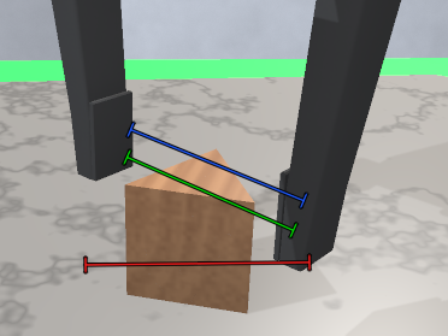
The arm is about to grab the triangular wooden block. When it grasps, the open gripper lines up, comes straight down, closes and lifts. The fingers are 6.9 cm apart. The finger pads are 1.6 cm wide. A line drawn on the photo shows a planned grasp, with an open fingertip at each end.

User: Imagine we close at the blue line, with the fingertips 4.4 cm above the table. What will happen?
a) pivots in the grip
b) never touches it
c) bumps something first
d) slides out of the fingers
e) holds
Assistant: b
